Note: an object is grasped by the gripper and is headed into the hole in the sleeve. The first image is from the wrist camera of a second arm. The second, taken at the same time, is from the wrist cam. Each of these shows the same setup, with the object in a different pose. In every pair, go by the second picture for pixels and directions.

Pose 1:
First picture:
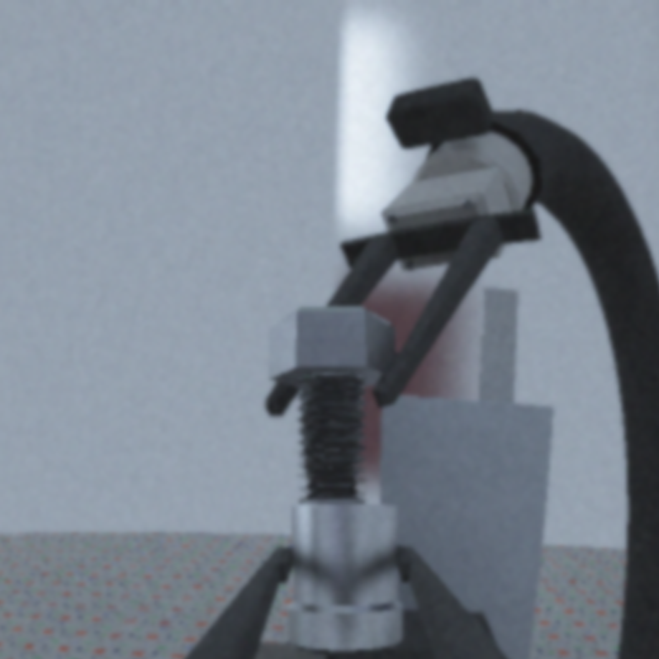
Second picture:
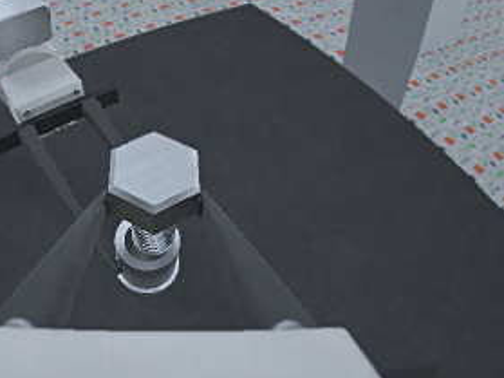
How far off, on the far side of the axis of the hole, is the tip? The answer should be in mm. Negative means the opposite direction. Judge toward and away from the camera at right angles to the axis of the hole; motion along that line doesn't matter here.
1.8
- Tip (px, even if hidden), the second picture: (153, 236)
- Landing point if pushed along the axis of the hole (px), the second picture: (153, 236)
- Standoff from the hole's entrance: 0.5 mm

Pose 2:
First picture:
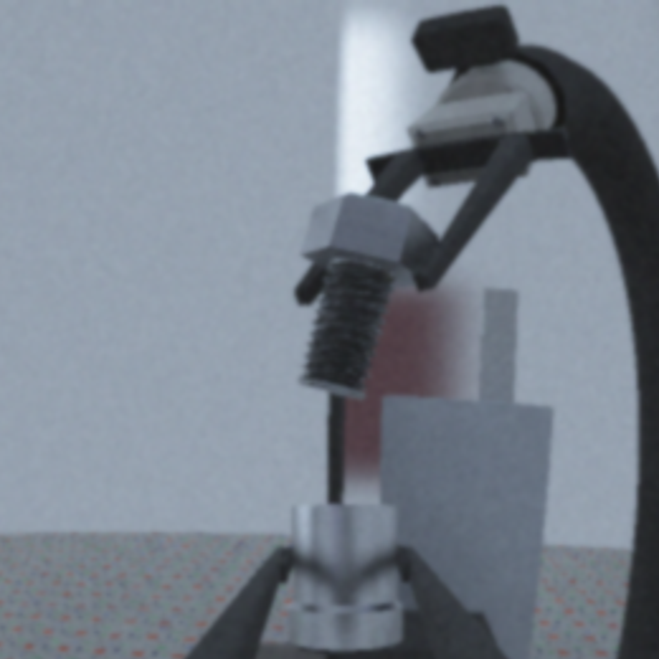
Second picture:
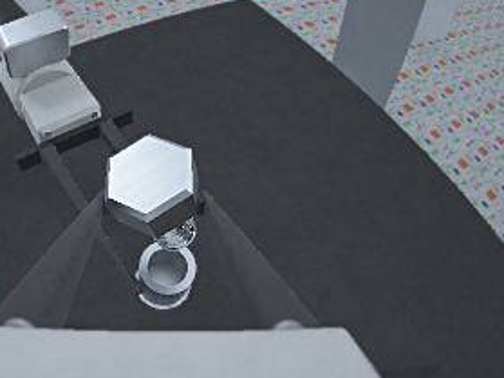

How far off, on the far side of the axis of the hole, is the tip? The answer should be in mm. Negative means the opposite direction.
6.3
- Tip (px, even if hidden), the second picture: (174, 231)
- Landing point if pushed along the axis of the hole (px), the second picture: (168, 255)
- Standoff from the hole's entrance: 31.9 mm

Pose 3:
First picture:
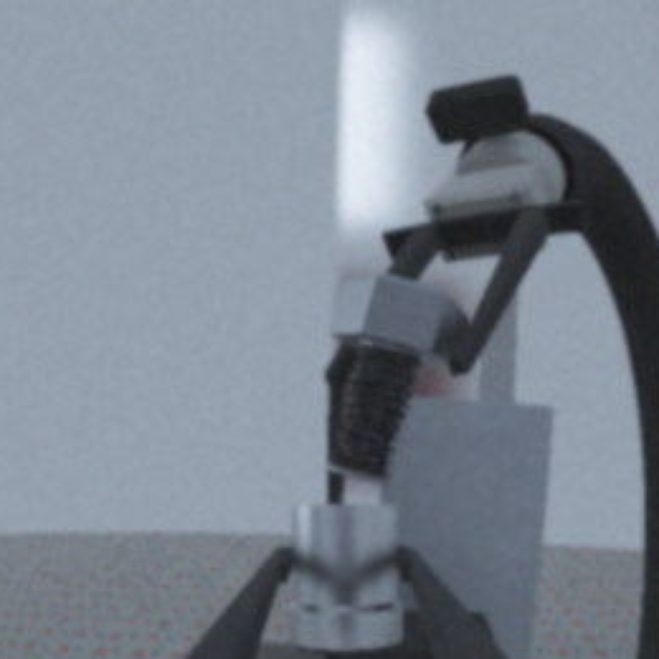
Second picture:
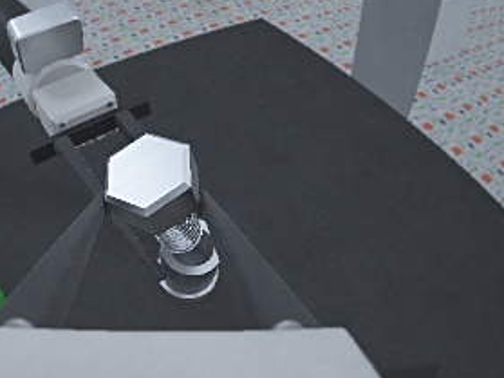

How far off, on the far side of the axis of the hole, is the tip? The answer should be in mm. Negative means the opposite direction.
0.9
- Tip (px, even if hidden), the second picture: (181, 234)
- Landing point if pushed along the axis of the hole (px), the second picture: (180, 242)
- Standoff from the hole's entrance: 8.0 mm

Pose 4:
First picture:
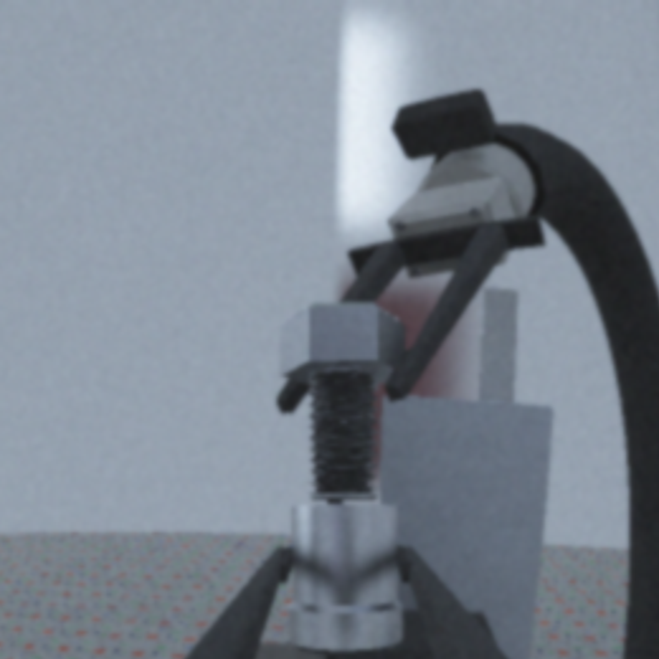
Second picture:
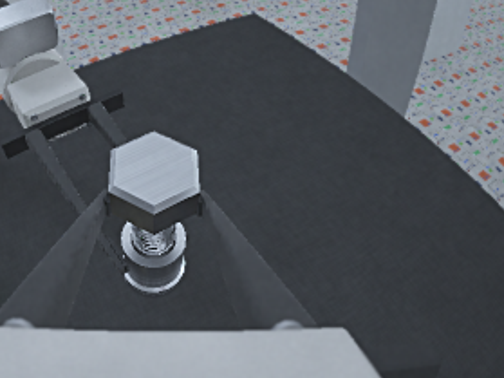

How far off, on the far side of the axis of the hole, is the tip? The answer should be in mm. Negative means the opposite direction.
0.0
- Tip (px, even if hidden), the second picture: (153, 236)
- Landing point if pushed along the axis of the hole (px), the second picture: (153, 237)
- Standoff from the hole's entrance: 1.8 mm

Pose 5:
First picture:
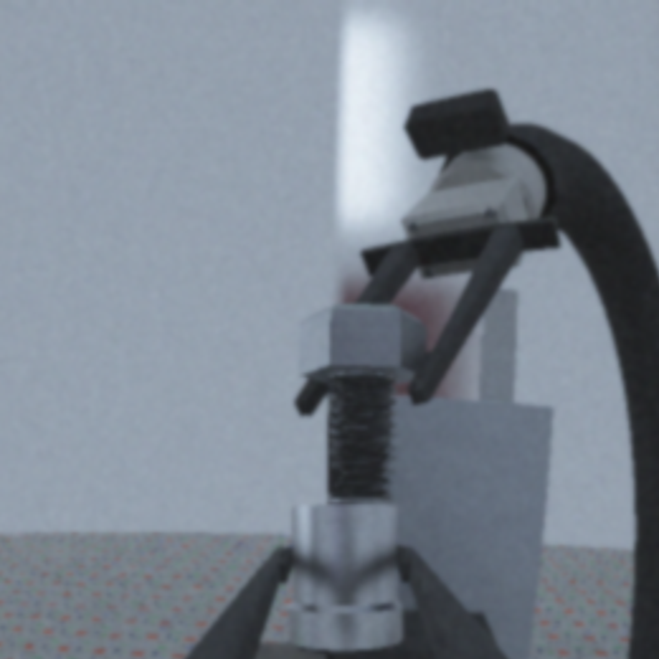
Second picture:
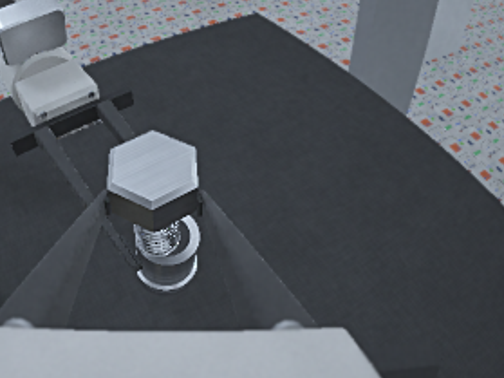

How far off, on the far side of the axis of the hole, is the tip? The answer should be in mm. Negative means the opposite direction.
-2.1
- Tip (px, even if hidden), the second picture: (157, 238)
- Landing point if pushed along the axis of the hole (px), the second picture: (157, 239)
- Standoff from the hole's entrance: 0.8 mm
